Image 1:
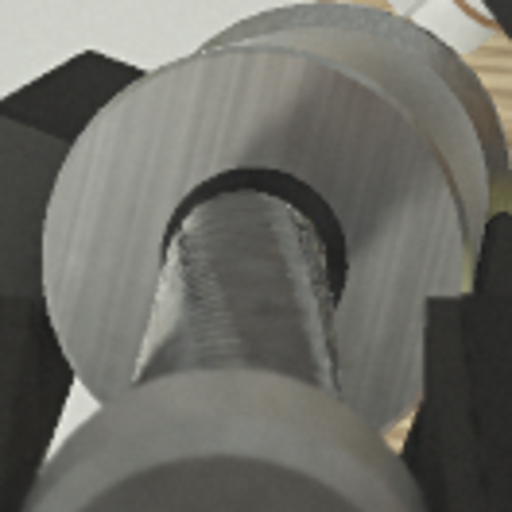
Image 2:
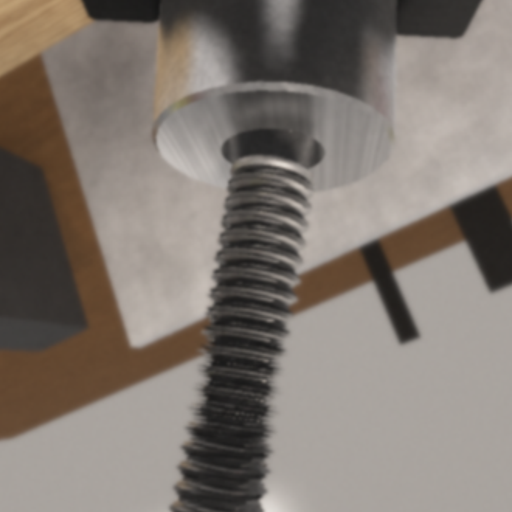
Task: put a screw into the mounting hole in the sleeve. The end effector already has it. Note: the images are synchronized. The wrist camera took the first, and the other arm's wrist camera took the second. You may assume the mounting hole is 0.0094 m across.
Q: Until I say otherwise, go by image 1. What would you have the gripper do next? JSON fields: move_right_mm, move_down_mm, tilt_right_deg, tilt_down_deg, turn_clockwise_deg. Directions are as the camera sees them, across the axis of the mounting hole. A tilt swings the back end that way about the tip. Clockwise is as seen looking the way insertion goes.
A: {"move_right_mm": 0.2, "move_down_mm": -0.1, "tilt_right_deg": -6, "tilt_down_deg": -3, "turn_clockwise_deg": 0}

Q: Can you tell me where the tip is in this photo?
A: (245,267)

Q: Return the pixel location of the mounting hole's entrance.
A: (253,260)

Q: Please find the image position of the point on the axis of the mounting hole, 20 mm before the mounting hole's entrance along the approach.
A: (197,319)

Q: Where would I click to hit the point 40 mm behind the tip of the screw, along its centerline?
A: (231,491)

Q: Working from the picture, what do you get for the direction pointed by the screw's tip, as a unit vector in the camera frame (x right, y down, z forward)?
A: [0.00, -0.03, 1.00]

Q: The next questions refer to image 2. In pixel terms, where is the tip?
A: (273,173)

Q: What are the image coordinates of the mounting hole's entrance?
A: (272,153)

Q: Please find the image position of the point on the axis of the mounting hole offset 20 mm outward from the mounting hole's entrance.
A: (264,374)

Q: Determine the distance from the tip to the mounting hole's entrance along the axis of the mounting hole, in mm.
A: 1.9 mm

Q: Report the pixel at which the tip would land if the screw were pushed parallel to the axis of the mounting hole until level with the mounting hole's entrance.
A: (274,152)

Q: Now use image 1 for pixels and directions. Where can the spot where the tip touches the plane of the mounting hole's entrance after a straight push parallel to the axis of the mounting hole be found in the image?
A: (250,262)
